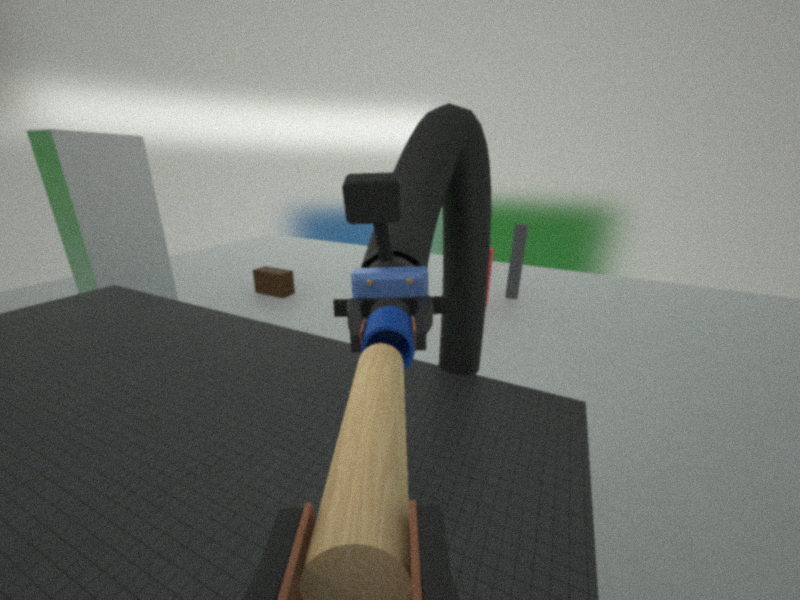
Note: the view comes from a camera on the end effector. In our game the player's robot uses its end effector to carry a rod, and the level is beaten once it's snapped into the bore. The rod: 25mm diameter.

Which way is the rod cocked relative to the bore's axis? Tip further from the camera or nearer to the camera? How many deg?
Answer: Further, 2.1°
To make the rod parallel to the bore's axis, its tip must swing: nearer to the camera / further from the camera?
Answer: Nearer
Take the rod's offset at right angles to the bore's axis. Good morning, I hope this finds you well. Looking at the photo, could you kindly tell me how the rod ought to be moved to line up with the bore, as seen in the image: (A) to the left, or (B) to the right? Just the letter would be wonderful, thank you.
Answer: B
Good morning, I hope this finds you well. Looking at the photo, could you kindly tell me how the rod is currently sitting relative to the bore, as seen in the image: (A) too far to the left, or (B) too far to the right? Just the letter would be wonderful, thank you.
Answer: A
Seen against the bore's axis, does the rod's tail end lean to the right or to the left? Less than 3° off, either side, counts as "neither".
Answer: neither
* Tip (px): [380, 364]
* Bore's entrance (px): [387, 351]
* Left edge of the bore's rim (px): [364, 349]
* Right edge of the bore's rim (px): [410, 353]
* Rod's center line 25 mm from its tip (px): [378, 385]
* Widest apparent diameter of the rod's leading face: 45 px
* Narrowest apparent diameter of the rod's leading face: 41 px
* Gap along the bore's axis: 18.3 mm
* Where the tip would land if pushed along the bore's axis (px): [382, 351]
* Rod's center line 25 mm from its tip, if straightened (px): [378, 387]
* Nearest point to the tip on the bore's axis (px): [386, 364]
